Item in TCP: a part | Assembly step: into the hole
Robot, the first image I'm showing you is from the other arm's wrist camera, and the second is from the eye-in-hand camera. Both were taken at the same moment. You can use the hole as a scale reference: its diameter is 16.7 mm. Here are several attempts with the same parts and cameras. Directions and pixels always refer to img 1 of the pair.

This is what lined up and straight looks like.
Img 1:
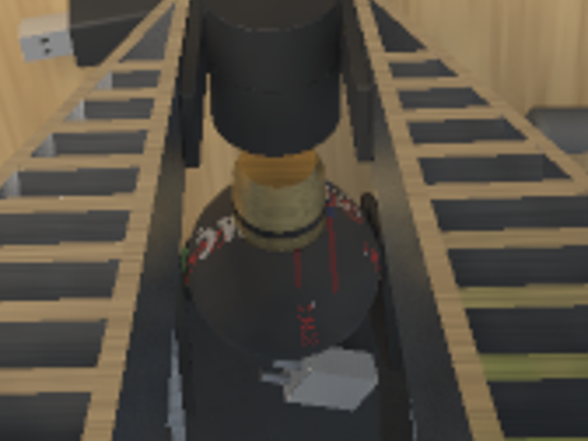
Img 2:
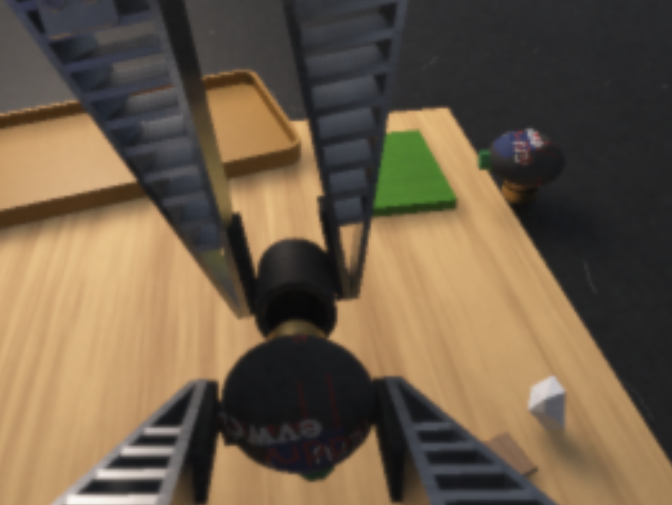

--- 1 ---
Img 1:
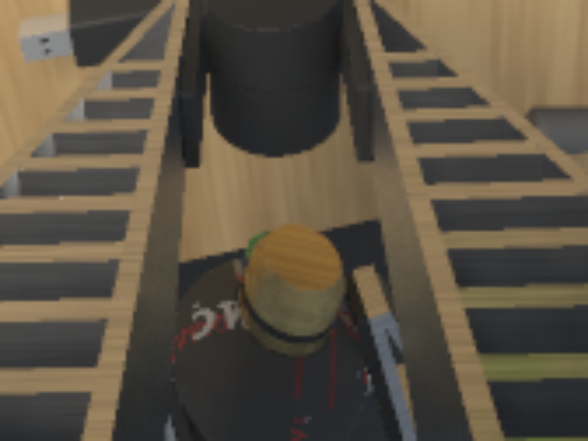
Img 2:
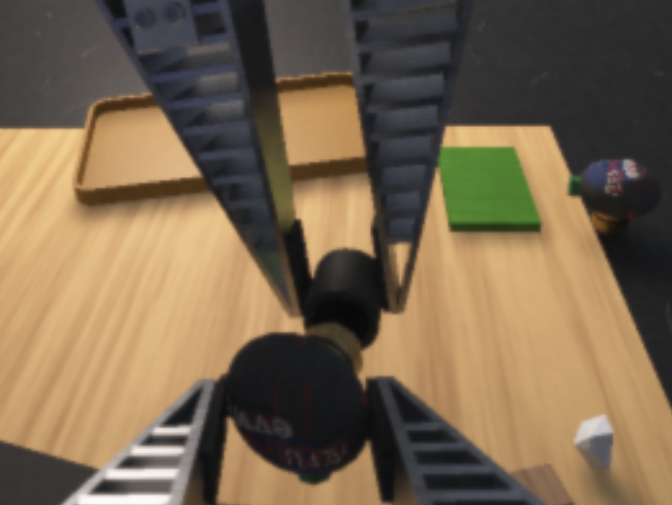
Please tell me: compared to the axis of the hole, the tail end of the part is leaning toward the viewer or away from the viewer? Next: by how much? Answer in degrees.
toward, 2°

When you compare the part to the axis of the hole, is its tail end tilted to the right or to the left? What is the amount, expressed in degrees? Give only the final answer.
left, 17°
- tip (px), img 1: [302, 256]
